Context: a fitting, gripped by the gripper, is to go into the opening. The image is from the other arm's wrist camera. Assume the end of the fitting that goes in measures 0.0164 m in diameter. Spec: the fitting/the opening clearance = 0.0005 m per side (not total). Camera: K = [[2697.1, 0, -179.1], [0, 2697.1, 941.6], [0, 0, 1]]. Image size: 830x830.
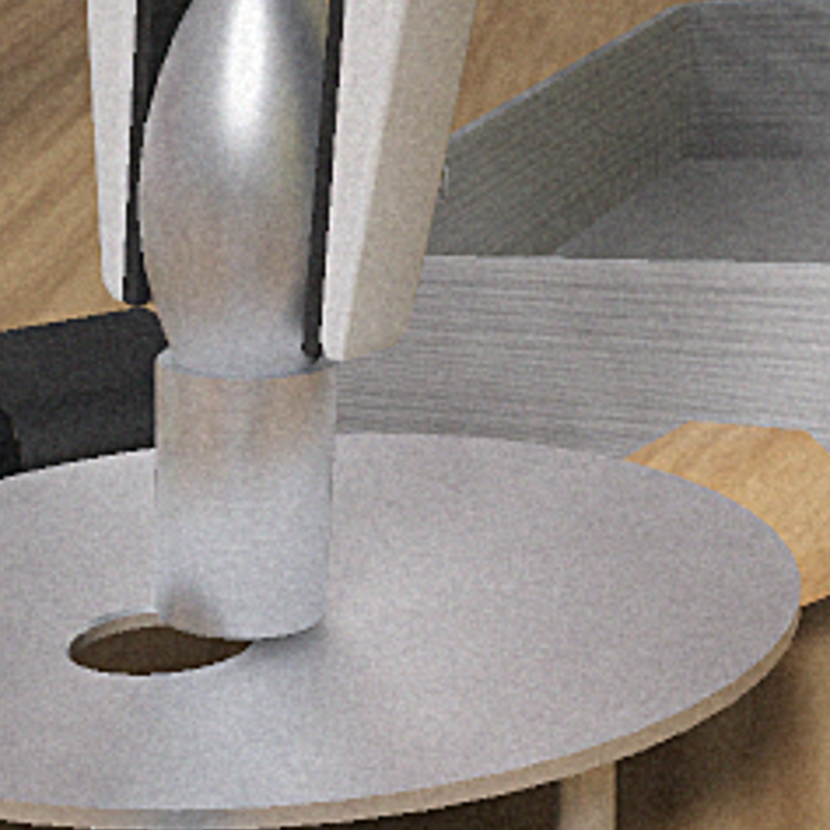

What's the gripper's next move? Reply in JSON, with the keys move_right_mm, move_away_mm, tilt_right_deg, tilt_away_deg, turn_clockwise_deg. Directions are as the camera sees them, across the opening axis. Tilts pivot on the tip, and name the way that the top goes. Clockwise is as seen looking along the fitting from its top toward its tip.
{"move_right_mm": -7.7, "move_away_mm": -3.2, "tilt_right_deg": -5, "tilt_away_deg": -2, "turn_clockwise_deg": 0}
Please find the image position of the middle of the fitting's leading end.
(239, 612)
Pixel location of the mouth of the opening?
(159, 638)
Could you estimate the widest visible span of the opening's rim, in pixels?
185 px
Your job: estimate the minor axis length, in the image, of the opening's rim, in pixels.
66 px
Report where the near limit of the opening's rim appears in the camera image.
(160, 672)
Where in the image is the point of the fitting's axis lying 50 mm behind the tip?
(255, 65)
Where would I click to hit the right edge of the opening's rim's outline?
(251, 631)
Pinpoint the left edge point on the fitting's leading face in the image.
(157, 612)
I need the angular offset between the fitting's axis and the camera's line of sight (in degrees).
72 deg
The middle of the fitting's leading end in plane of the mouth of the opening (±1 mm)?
Yes
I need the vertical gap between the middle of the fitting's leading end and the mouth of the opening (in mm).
0.8 mm
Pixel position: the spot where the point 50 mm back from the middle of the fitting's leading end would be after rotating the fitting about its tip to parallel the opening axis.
(208, 71)
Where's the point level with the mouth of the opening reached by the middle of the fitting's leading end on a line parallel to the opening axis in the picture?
(239, 620)
